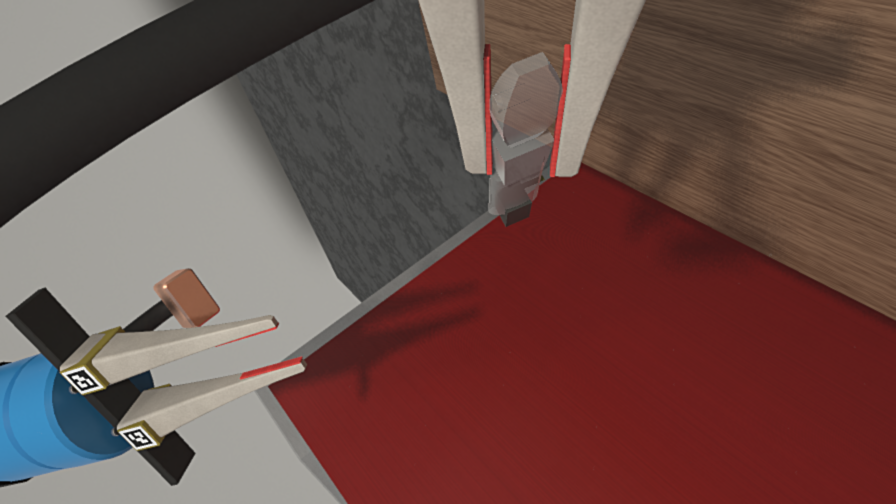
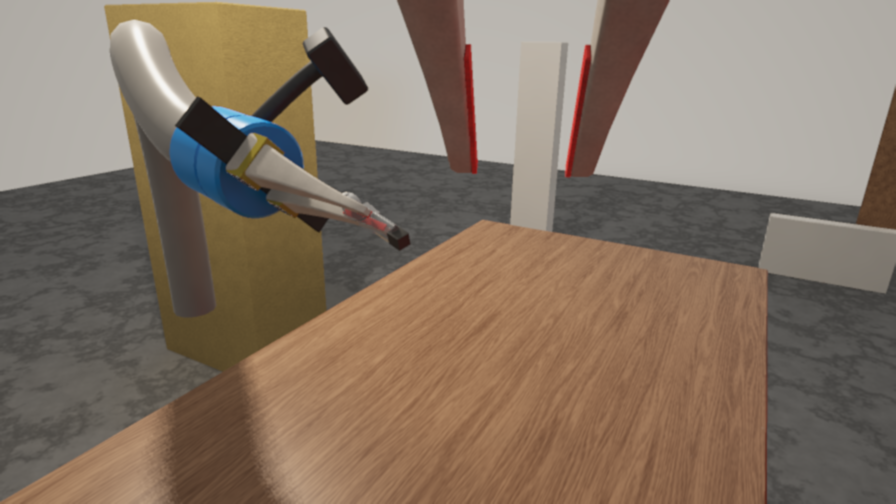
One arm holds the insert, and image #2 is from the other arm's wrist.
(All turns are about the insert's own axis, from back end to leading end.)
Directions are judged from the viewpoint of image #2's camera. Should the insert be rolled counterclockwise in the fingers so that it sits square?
Yes
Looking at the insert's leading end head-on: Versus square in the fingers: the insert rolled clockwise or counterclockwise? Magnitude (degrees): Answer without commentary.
Clockwise, 29.3°
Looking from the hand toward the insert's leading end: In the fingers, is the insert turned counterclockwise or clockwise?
Counterclockwise
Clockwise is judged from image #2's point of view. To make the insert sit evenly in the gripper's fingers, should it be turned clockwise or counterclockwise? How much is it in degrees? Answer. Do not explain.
Counterclockwise, 29.3°
